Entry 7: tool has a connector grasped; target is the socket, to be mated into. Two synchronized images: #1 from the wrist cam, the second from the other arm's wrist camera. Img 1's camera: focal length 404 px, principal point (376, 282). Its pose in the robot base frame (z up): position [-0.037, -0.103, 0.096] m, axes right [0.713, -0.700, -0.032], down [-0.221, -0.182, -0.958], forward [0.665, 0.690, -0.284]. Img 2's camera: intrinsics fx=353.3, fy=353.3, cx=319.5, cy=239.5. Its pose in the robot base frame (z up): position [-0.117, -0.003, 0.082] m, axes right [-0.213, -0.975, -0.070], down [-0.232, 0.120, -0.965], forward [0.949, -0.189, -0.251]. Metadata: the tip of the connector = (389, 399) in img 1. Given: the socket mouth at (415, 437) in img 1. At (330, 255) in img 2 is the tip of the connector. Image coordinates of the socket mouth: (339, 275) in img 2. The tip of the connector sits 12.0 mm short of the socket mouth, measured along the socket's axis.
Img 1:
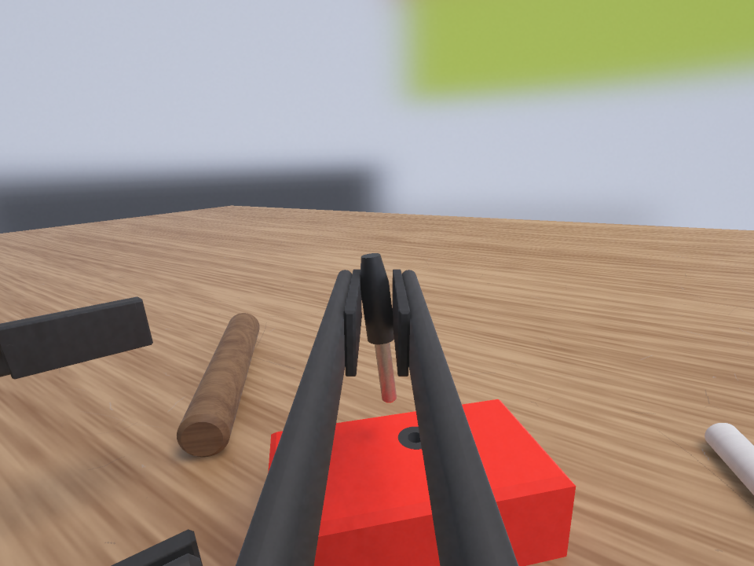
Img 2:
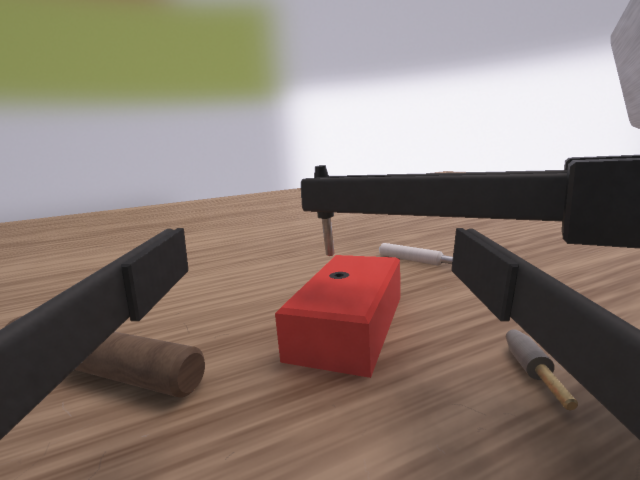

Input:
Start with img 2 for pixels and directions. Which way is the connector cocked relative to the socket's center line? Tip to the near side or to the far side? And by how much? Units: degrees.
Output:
far side, 4.6°

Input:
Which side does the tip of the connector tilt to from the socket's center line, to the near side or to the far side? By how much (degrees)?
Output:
far side, 4.6°

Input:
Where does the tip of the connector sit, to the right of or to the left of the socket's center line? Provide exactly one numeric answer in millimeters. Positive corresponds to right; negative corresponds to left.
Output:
-3.5

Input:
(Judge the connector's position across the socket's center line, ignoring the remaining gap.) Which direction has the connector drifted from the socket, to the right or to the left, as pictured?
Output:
It has drifted to the left.

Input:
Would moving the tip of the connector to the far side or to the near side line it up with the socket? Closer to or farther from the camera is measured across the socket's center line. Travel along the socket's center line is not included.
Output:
far side

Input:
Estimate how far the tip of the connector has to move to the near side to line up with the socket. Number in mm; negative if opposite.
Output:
-5.9

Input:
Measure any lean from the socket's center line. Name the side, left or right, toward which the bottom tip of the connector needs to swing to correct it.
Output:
left

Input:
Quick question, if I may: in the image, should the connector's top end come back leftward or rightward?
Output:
It should come back 2.5° rightward.
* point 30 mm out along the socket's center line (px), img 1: (415, 336)
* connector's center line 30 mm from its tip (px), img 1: (375, 293)
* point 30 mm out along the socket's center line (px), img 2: (335, 212)
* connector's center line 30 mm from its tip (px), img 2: (322, 188)
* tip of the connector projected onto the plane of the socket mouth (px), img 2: (332, 280)
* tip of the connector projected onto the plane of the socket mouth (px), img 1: (390, 438)
